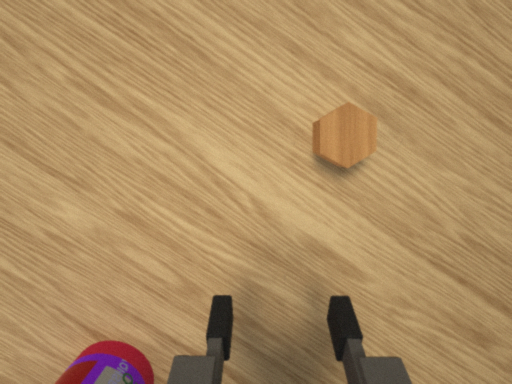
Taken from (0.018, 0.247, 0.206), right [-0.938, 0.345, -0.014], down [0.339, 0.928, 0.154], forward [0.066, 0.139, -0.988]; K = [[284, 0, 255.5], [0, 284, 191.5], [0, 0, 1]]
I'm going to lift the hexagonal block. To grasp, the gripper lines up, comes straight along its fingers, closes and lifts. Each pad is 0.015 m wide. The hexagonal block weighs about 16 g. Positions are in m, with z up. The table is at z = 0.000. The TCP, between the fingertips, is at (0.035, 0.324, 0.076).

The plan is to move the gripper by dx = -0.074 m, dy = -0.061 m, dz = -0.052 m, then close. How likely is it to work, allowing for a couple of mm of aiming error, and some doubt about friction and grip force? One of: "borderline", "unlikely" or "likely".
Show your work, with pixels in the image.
Open fingertips: (315, 140) and (390, 140)
Their height above the table: 0.024 m
Way in: clear.
The fingers overlap it by 0.004 m from their tips.
Width at the pads: 0.035 m
Once gripped, the pads press on it head-on.
Weight: about 16 g
Center of mass: (342, 136)
The pads can hold that.
Answer: likely
